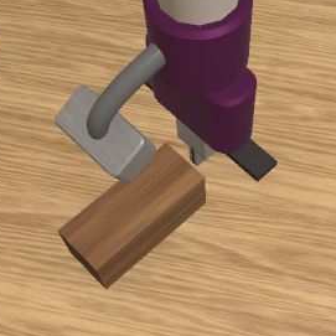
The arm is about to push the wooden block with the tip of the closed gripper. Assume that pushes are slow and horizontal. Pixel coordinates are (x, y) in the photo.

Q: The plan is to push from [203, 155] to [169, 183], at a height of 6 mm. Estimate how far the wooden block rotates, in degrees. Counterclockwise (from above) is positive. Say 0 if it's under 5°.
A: 0
